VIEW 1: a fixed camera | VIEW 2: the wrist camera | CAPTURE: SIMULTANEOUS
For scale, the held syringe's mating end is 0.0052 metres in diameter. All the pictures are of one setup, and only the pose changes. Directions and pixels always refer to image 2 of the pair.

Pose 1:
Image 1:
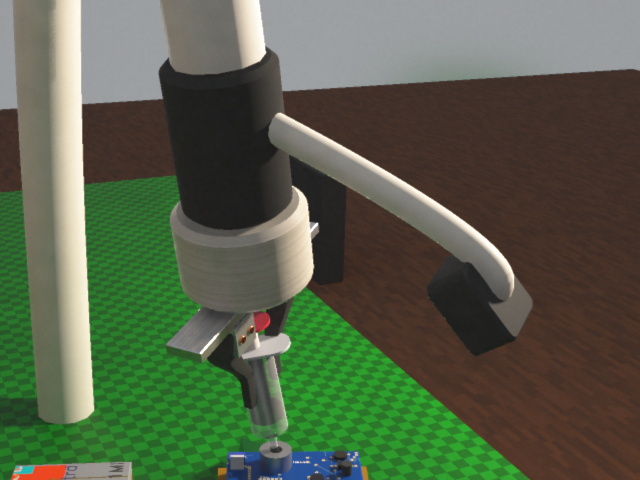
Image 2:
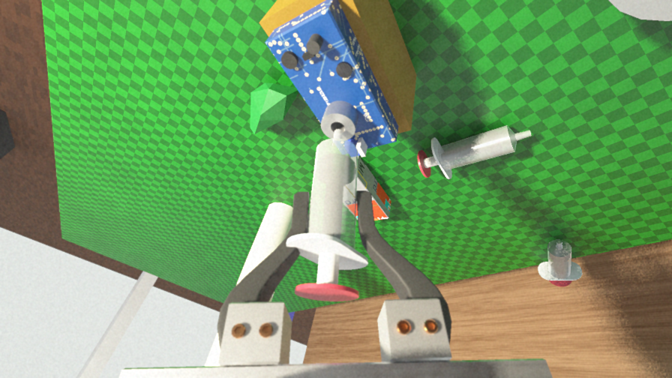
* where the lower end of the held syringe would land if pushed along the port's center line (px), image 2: (339, 128)
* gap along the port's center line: 2 mm

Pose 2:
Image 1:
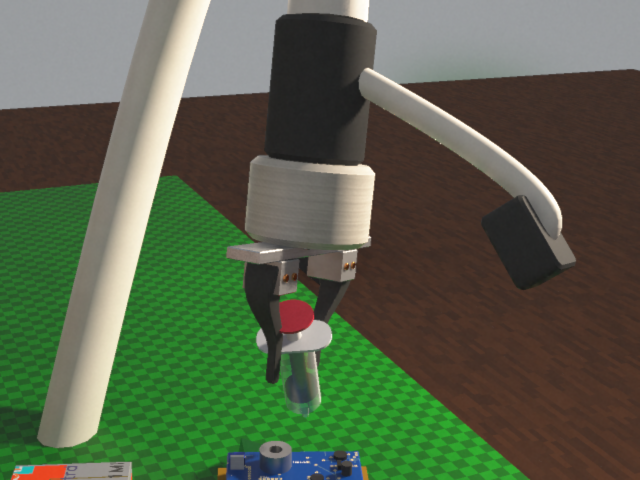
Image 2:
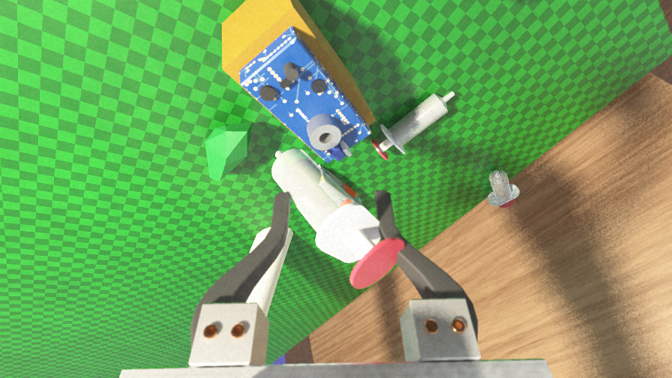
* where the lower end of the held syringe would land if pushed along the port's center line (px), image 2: (276, 141)
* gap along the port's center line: 10 mm

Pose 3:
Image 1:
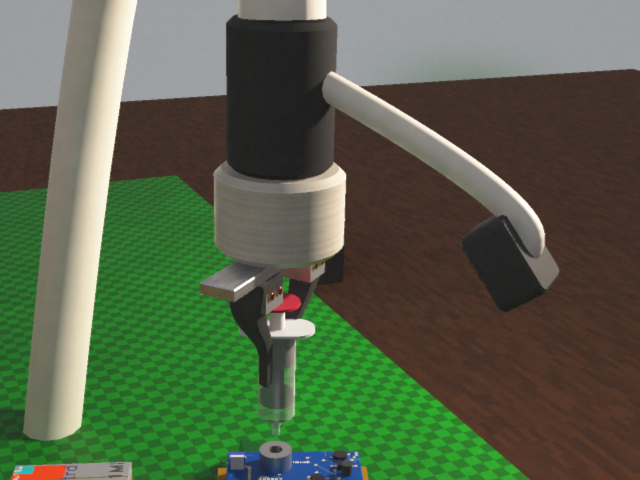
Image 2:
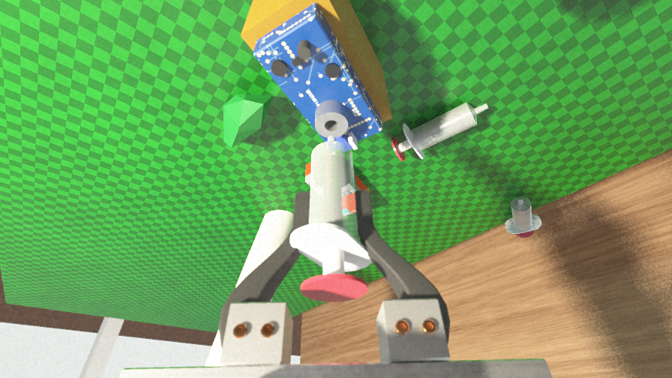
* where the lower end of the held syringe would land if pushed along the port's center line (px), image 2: (331, 125)
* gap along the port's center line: 10 mm

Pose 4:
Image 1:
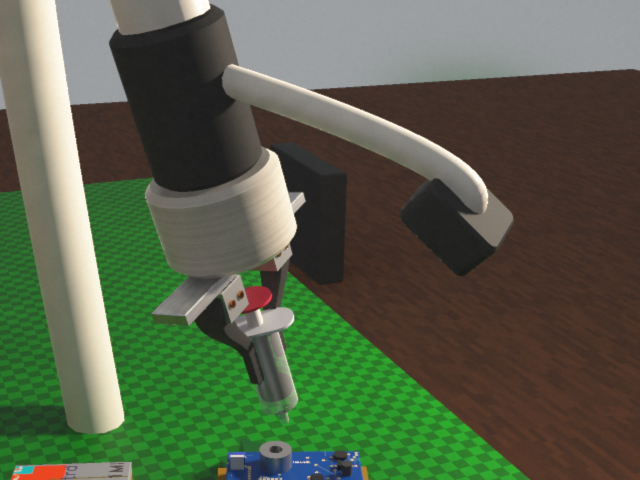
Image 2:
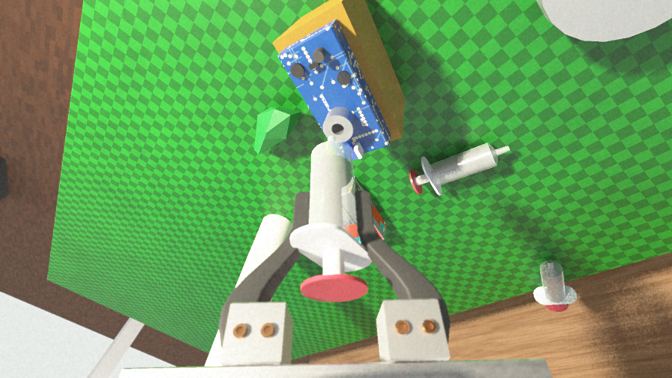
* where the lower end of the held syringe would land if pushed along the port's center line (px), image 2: (339, 119)
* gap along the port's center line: 20 mm

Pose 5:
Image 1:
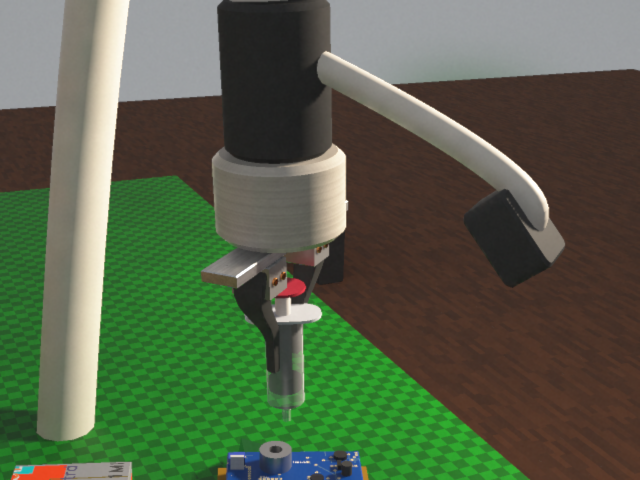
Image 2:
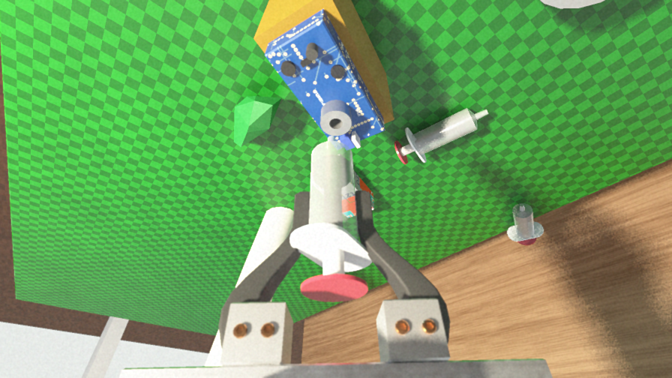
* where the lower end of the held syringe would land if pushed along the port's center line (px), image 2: (332, 115)
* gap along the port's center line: 19 mm

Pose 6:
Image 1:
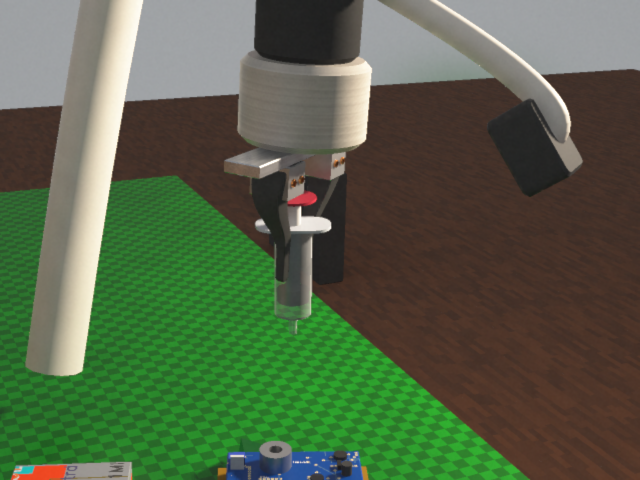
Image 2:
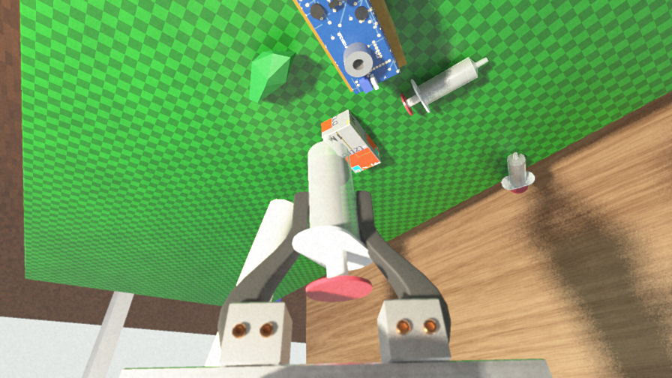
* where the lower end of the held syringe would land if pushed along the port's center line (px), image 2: (324, 68)
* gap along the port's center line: 61 mm
